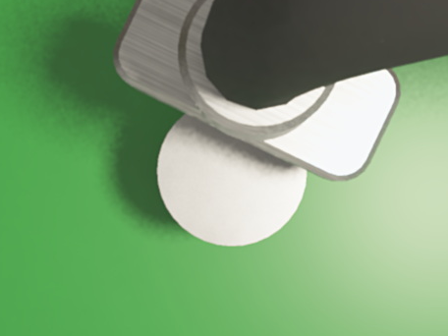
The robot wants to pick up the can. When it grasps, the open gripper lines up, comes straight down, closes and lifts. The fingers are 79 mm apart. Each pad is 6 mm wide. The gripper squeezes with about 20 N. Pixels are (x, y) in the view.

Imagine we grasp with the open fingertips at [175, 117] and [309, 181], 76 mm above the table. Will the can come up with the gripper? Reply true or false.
true
